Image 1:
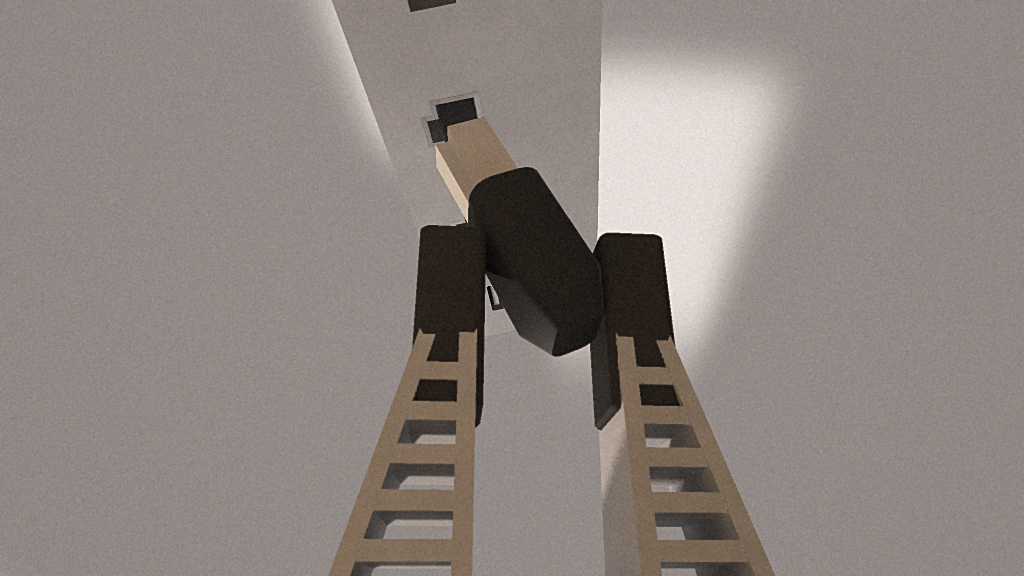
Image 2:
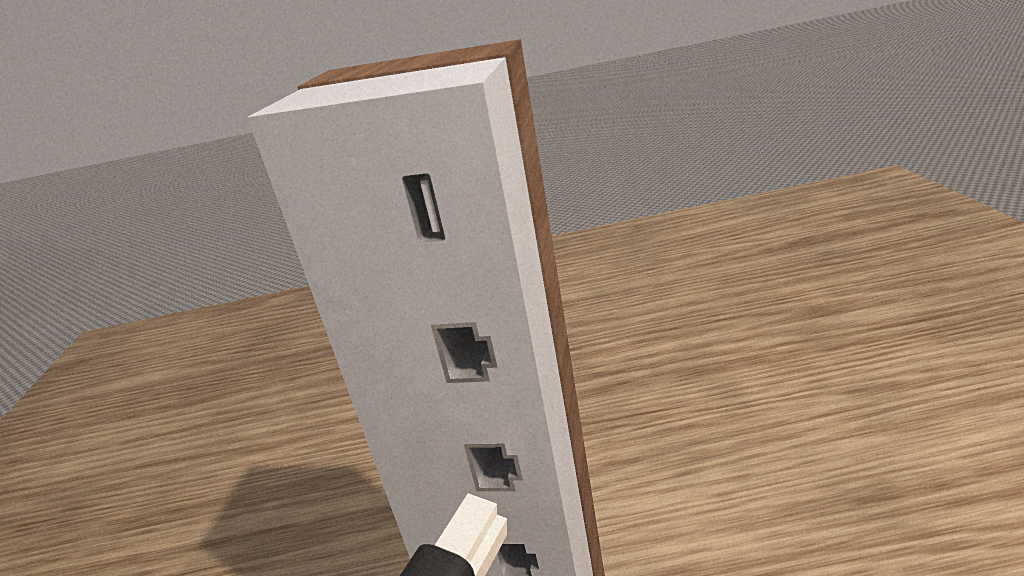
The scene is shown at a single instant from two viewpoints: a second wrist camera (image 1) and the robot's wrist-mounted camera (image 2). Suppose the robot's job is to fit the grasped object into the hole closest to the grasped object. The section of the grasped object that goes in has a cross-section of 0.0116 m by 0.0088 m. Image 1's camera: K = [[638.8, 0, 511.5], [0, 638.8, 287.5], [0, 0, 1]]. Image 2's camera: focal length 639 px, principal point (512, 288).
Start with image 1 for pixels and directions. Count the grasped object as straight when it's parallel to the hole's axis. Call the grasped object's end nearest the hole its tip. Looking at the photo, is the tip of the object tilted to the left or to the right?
To the left.
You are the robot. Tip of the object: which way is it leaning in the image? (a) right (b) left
b
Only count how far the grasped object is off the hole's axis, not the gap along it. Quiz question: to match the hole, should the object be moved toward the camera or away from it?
Away from it
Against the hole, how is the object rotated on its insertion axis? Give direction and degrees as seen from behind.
Clockwise 10°
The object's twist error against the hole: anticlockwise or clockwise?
The twist error is clockwise.
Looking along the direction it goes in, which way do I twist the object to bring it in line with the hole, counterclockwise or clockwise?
Twist it 10° counterclockwise.
